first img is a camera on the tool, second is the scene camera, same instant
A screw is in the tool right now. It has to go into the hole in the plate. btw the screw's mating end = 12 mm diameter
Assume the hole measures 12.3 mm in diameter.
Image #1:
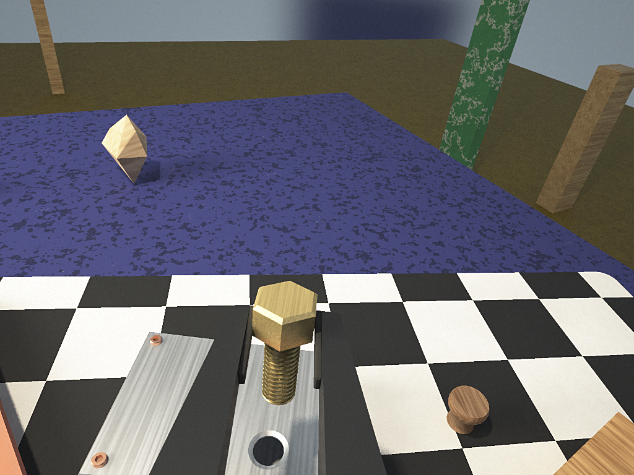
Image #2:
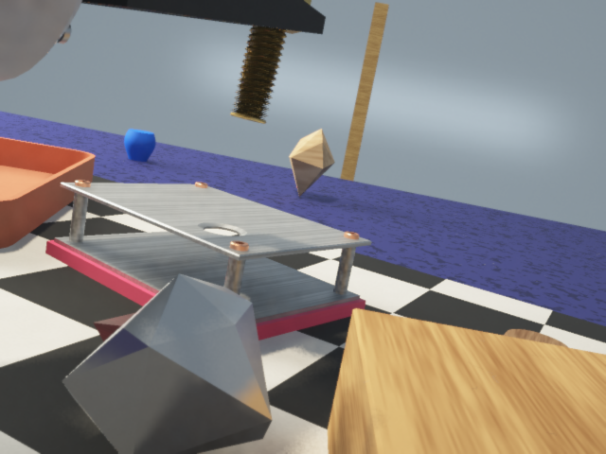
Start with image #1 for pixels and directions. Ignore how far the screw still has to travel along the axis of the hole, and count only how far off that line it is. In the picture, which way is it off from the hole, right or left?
right

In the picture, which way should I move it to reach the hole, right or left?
left

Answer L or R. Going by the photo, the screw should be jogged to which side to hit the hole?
L

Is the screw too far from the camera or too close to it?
Too far from the camera, by 1.0 mm.

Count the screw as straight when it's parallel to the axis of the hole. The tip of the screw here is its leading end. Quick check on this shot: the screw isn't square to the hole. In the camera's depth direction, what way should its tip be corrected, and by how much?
Away from the camera, 6°
